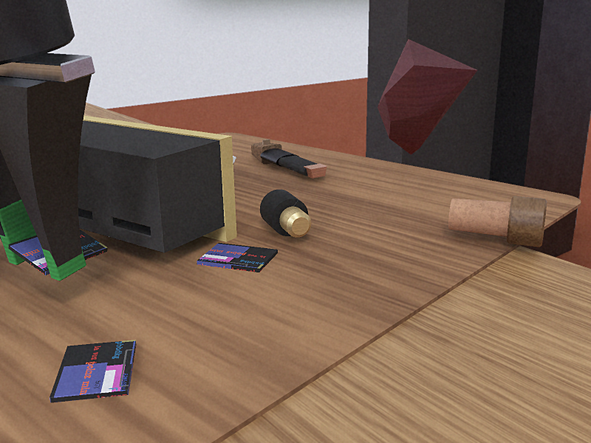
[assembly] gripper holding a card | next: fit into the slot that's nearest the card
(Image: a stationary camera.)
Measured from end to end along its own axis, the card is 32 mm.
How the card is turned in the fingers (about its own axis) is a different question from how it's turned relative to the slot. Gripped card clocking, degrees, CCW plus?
-16°

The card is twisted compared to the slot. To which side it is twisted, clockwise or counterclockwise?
Clockwise

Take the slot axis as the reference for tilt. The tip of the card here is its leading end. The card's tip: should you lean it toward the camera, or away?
toward

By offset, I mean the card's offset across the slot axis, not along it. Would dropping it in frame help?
Yes

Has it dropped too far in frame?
No
